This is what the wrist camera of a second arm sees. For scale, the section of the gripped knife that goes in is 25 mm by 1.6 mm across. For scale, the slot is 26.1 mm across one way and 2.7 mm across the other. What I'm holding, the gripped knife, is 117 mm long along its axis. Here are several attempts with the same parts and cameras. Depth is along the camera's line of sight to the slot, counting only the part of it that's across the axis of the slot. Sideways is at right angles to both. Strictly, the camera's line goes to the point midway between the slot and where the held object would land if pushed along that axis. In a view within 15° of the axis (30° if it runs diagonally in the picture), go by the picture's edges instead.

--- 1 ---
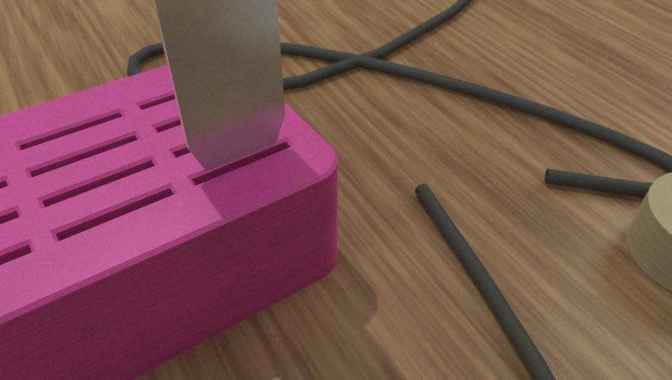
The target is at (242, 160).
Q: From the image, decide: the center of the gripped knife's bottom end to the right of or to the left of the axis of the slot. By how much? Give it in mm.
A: 0 mm
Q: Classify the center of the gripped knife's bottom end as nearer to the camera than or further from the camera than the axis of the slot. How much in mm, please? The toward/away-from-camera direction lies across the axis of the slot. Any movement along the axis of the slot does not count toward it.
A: 0 mm
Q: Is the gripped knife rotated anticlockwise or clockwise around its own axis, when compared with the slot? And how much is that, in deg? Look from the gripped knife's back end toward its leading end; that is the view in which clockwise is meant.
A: 0°
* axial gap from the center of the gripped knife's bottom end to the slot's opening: 1 mm

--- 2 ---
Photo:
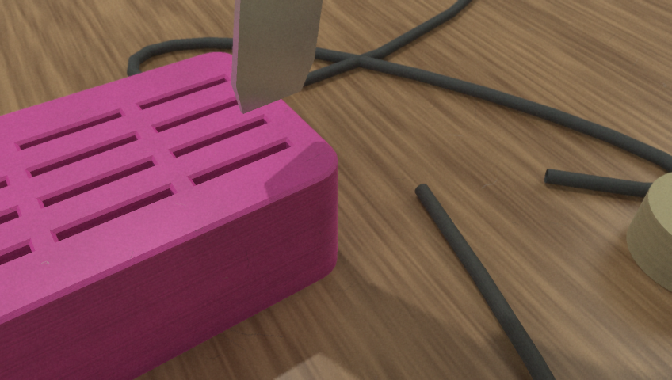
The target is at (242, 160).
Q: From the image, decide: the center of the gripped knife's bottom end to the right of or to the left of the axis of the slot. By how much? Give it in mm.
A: 9 mm right
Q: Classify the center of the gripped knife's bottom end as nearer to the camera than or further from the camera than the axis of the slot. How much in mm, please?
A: 4 mm further
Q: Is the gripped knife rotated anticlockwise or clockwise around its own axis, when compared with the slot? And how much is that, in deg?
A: 15° anticlockwise
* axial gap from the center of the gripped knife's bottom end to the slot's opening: 14 mm

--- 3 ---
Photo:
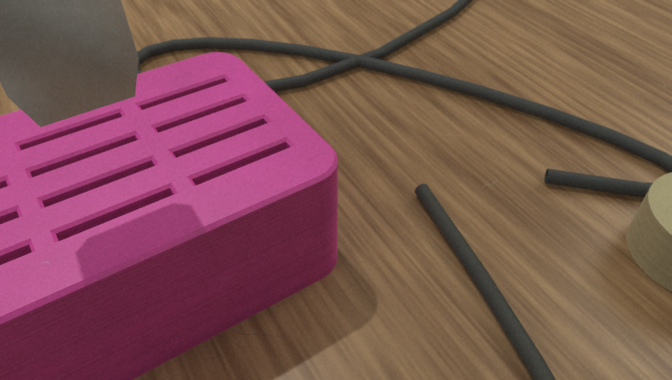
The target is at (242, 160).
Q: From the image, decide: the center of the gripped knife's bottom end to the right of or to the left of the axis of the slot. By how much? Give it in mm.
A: 30 mm left
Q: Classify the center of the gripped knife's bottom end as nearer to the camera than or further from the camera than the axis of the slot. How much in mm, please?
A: 1 mm nearer
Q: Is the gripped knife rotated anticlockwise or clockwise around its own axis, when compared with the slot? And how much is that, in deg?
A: 0°
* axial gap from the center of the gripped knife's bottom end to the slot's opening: 23 mm

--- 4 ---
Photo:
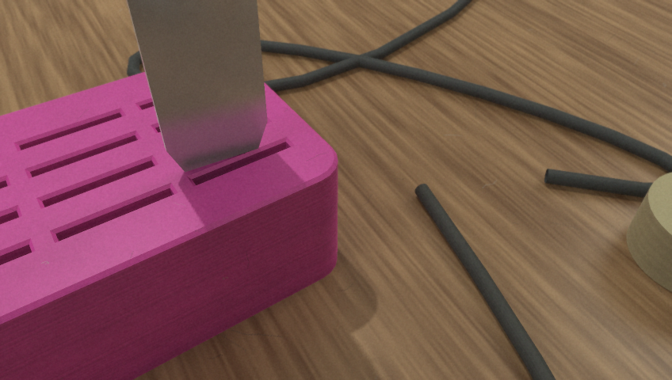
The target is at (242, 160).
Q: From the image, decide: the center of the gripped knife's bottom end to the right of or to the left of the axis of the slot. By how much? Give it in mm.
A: 5 mm left
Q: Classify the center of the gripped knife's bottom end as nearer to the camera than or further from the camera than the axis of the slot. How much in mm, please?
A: 1 mm further
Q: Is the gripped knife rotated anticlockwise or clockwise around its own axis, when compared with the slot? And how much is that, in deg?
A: 5° clockwise
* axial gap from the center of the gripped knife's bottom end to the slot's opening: 0 mm

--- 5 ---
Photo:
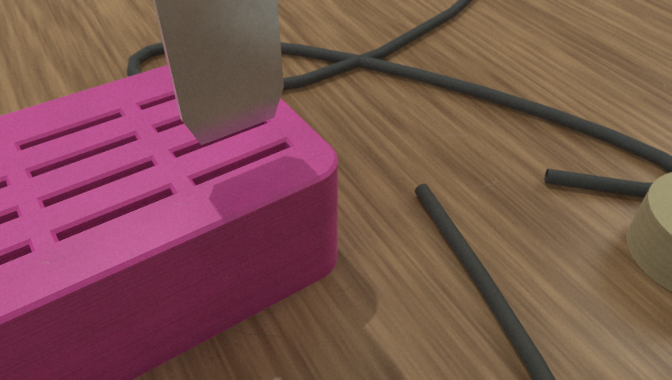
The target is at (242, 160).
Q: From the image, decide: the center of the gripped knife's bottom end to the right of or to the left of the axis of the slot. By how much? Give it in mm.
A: 0 mm
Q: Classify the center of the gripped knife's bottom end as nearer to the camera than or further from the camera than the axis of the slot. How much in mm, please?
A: 0 mm
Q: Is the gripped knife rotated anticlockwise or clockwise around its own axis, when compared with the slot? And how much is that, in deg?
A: 0°
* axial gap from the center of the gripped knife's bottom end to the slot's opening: 9 mm

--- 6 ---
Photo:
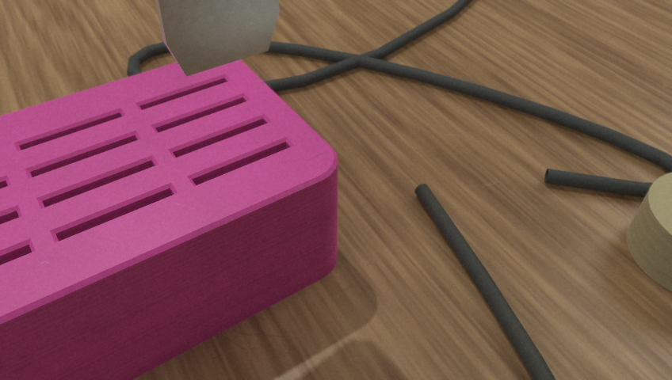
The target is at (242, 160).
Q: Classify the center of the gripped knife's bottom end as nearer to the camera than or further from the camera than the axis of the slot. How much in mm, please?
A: 4 mm nearer
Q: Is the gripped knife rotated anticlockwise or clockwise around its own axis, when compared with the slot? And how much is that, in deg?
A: 4° anticlockwise
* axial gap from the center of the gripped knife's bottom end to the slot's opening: 30 mm

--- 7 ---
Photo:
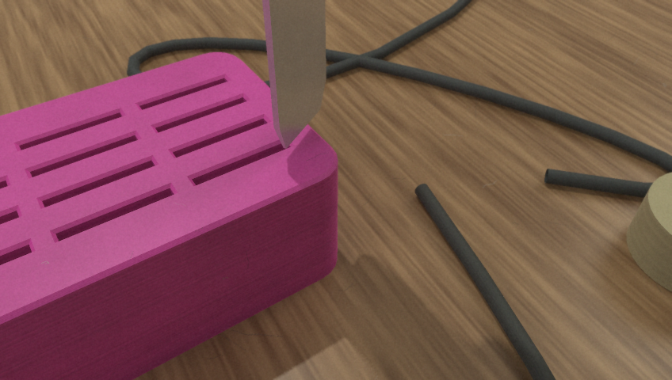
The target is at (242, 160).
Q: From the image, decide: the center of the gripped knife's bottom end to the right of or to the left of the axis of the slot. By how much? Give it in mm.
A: 16 mm right
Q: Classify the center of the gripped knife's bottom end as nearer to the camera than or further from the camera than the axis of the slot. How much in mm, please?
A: 8 mm further
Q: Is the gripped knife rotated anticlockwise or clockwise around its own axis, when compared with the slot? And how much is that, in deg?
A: 31° anticlockwise
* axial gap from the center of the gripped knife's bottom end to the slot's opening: 2 mm

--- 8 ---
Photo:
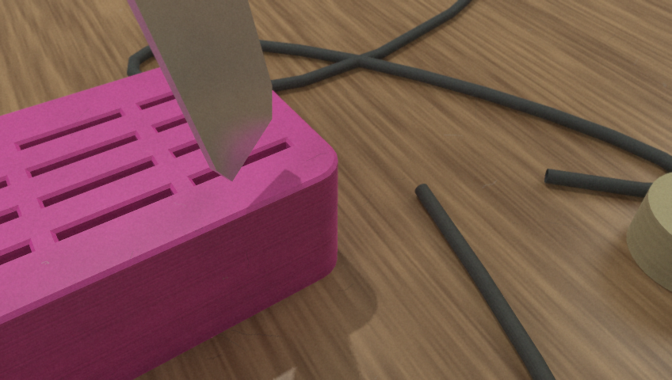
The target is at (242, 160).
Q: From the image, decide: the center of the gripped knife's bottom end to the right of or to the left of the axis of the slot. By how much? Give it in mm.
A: 2 mm right
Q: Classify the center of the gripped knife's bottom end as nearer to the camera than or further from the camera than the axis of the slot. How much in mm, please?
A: 8 mm nearer
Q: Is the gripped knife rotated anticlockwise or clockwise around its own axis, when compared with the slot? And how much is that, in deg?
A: 32° anticlockwise
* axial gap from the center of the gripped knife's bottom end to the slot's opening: 10 mm
